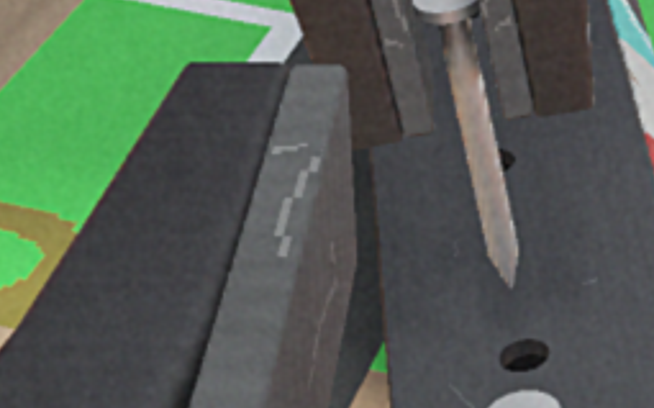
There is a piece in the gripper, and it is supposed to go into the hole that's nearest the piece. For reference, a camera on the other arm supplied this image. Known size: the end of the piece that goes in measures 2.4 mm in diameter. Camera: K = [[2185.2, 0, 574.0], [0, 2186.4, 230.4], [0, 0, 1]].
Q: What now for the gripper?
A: It's lined up and straight, so slide it straight in.

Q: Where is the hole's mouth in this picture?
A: x=524, y=355

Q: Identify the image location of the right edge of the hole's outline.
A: x=549, y=349

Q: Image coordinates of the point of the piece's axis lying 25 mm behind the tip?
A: x=454, y=25

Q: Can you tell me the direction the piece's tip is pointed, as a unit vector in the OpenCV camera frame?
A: [0.15, 0.80, 0.58]

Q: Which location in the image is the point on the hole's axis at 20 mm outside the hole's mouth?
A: x=480, y=160

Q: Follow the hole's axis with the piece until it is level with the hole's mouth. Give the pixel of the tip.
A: x=526, y=356
